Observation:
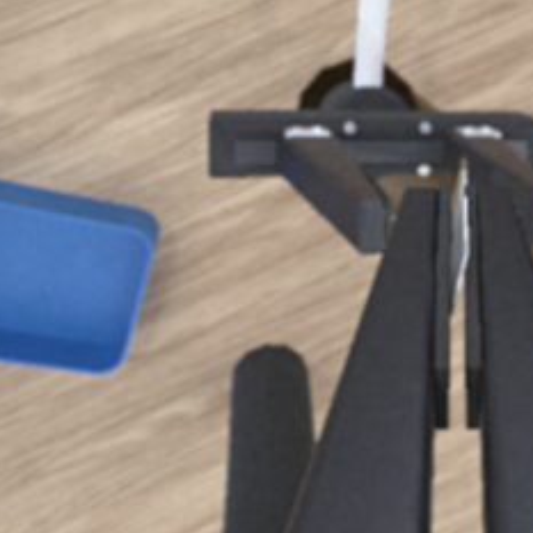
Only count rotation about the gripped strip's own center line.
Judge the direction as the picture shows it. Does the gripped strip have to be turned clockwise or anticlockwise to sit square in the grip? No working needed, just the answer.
Anticlockwise
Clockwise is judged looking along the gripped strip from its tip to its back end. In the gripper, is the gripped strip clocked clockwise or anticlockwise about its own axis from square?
Anticlockwise
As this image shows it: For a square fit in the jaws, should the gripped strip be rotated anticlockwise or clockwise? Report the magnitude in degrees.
Anticlockwise, 12 degrees
